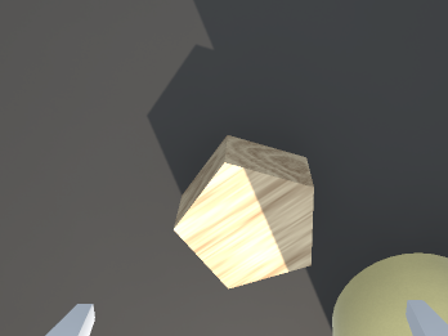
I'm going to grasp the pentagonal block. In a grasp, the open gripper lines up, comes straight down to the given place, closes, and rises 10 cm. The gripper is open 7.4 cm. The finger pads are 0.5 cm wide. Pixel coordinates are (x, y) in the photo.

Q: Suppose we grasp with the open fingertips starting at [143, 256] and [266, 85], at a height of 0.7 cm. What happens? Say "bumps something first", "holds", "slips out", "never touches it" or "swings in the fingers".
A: holds
